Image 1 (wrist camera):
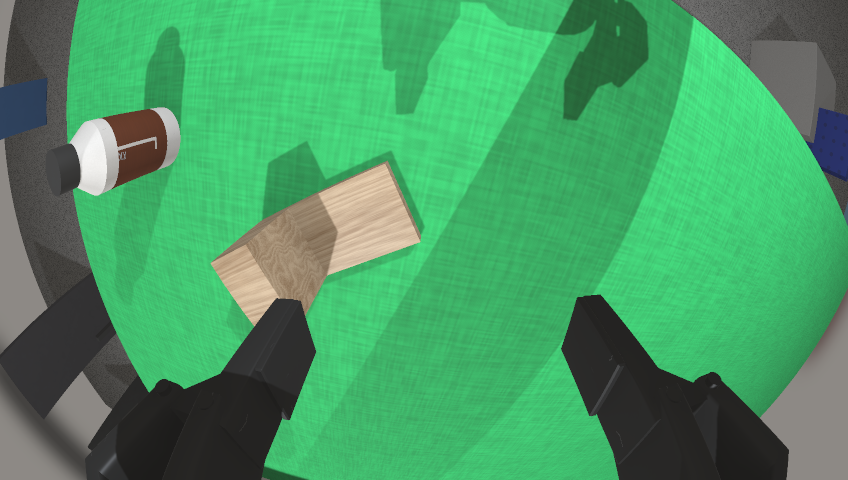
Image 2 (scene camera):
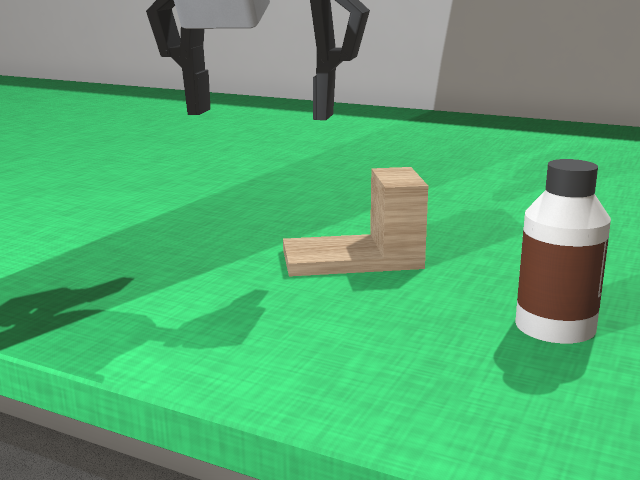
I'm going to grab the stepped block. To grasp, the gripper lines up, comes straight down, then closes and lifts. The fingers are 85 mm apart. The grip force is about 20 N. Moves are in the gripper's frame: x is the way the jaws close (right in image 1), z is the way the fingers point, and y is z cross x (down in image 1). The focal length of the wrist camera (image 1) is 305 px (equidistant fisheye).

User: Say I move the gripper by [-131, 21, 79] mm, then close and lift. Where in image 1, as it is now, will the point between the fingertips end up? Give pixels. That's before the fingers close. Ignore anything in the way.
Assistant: [237, 263]

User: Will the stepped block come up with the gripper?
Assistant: No

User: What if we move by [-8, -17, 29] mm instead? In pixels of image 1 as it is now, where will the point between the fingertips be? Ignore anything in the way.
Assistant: [415, 242]

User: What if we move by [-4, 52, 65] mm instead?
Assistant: [430, 322]
